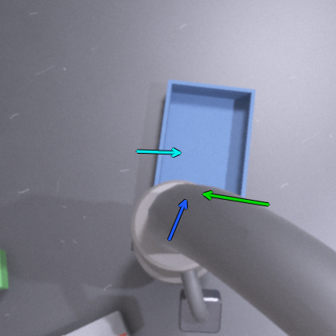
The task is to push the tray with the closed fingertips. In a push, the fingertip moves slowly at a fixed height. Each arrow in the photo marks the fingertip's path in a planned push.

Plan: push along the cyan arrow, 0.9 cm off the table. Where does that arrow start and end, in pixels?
From [137, 151] to [179, 152]

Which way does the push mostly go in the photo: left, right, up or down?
right

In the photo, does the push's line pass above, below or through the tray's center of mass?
Through it

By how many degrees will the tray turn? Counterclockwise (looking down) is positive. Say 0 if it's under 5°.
0
